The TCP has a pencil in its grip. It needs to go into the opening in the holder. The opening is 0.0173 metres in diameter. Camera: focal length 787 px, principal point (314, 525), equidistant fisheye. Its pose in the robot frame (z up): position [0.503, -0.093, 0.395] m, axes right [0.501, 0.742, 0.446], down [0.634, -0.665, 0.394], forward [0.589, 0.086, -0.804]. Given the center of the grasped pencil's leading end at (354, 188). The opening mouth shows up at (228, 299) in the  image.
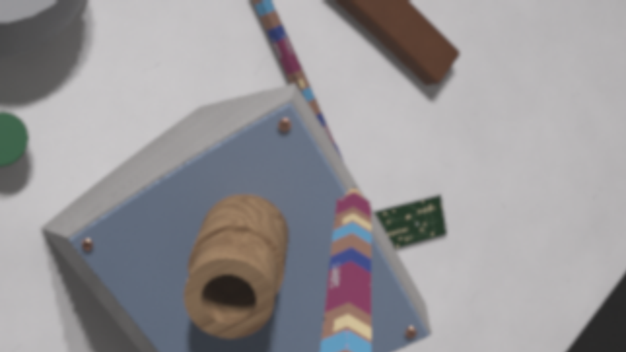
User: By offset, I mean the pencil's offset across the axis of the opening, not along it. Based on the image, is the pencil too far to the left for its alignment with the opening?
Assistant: No
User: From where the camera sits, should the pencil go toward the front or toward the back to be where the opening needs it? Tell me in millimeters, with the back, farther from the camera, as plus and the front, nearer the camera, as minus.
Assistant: +44.2 mm
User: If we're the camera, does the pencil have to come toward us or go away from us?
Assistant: away from us
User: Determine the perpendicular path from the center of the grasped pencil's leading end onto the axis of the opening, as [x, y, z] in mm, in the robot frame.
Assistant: [15.5, -43.9, -27.9]
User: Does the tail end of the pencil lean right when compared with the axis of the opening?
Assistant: no
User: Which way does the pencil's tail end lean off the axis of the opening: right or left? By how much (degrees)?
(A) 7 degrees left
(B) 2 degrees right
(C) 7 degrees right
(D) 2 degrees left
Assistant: D
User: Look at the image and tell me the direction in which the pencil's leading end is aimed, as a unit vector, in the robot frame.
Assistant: [0.03, 0.56, -0.83]
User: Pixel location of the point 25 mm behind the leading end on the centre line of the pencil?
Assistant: (352, 220)
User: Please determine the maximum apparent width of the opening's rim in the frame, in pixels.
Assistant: 56
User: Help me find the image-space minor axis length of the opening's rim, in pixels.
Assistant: 49
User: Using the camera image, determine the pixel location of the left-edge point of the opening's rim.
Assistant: (200, 296)
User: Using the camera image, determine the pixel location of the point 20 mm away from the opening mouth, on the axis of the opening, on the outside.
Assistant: (220, 331)
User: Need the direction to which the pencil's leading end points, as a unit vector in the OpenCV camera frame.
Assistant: [0.06, -0.68, 0.73]
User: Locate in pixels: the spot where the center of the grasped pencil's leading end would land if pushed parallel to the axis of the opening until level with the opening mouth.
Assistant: (353, 177)
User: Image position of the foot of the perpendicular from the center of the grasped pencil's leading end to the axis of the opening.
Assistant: (224, 313)
